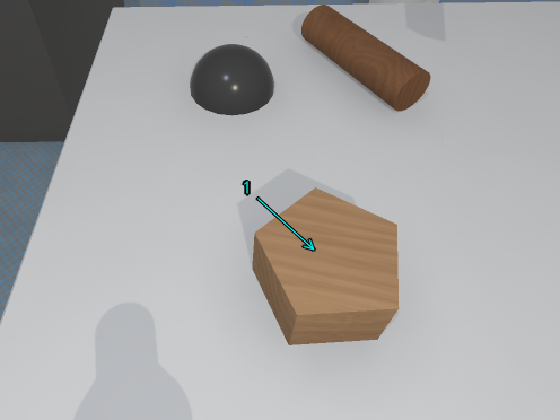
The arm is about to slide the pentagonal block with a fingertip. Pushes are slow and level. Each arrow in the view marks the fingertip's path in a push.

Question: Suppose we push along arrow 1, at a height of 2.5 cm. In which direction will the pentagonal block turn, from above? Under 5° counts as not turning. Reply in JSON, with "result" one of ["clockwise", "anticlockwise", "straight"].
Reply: {"result": "straight"}
